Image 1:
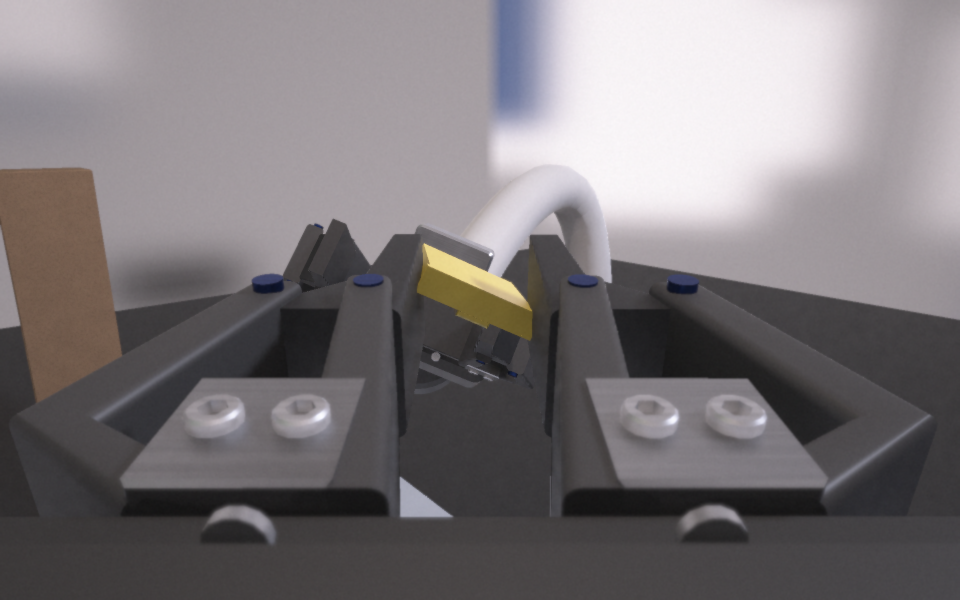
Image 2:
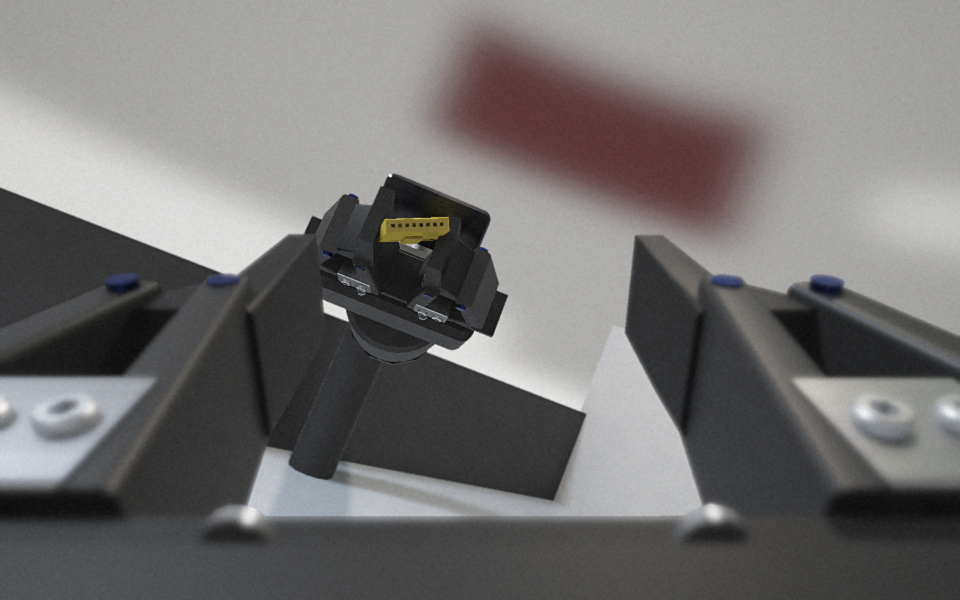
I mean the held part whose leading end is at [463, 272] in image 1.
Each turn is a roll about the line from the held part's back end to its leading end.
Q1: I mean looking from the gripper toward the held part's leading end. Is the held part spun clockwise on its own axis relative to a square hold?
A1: yes
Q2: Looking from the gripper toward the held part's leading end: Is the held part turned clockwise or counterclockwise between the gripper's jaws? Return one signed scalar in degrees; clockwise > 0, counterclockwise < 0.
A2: 26
